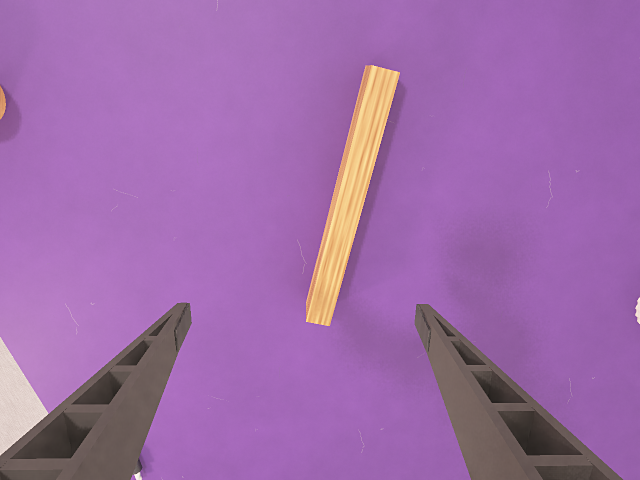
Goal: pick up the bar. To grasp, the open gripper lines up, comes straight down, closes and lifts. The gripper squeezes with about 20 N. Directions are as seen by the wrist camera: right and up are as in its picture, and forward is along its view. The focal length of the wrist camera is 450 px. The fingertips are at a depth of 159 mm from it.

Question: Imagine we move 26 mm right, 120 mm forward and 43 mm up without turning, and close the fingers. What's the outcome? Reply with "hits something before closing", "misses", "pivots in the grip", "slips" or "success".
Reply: misses
